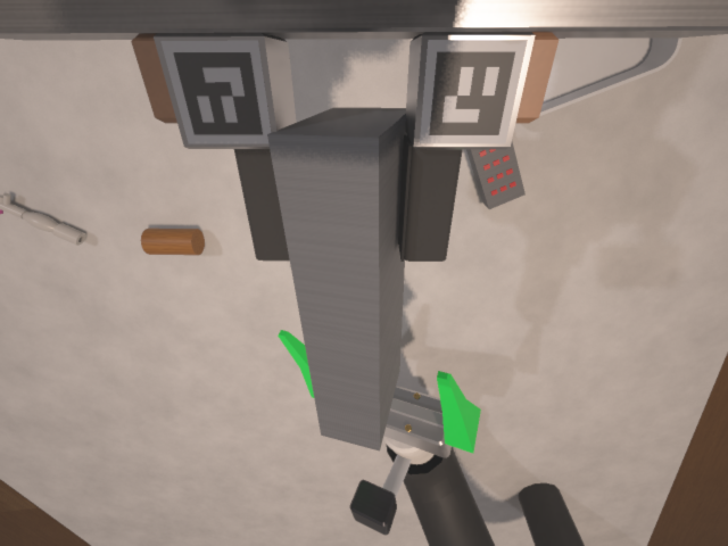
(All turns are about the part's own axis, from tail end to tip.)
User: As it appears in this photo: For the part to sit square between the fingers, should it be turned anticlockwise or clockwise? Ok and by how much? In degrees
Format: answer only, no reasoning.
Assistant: 15° anticlockwise

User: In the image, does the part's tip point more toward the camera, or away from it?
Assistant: Away

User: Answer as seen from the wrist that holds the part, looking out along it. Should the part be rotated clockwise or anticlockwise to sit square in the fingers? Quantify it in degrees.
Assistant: 15° anticlockwise
